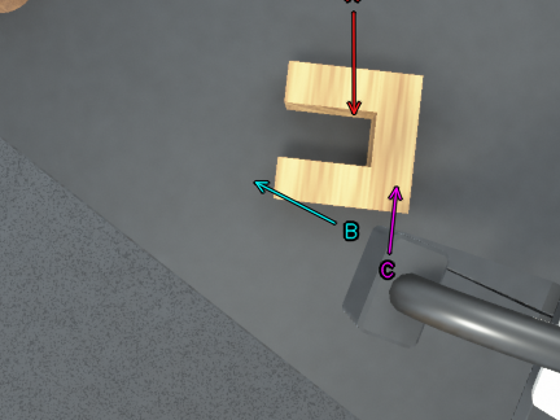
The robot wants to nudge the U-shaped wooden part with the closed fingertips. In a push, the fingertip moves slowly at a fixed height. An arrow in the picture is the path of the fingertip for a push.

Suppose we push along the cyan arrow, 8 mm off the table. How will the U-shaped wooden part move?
It slides, and turns clockwise by about 10° (seen from above).

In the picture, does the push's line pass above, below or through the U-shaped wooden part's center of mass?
Below it

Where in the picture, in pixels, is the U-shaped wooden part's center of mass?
(354, 140)

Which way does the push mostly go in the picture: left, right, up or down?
left

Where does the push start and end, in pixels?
From (334, 223) to (256, 182)
